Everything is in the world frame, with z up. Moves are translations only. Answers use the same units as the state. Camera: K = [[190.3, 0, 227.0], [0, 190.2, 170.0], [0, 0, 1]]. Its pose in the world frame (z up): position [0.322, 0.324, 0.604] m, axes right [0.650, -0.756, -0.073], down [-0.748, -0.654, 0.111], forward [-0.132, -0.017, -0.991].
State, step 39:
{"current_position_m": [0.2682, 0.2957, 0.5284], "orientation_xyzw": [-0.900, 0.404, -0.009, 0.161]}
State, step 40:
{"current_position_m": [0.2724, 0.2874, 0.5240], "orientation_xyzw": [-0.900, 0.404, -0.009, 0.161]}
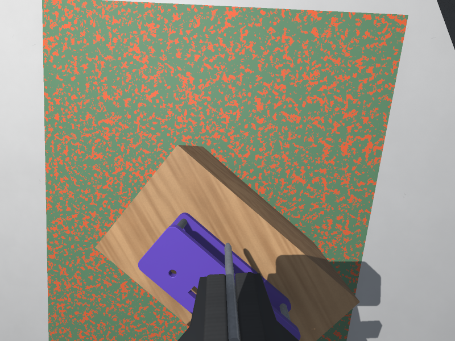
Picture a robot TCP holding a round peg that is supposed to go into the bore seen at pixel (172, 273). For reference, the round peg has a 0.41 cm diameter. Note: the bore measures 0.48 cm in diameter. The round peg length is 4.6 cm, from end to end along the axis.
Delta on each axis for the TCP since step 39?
[0.0042, -0.0083, -0.0044]
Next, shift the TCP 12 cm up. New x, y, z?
[0.2724, 0.2874, 0.6440]
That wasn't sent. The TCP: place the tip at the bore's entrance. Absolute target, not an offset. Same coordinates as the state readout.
[0.2349, 0.2996, 0.5235]
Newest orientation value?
[-0.900, 0.404, -0.009, 0.161]
